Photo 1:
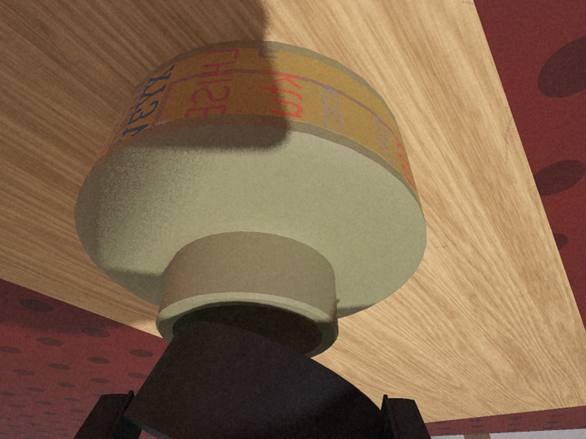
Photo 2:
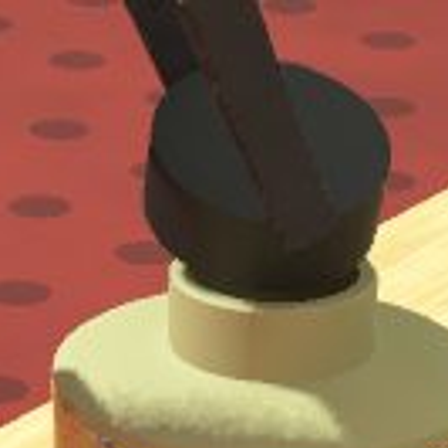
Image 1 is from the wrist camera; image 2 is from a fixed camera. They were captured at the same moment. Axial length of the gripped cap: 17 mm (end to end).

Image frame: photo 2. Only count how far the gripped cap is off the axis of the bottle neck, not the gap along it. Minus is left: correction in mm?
3 mm
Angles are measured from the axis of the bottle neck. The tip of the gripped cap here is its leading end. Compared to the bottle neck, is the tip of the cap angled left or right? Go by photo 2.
Left.
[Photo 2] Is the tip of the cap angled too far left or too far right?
Too far left
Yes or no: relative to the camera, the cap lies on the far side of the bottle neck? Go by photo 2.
Yes
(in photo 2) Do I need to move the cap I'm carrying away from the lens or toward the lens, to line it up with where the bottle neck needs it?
I need to move it toward the lens.
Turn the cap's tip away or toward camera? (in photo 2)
toward
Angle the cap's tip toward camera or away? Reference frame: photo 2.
toward
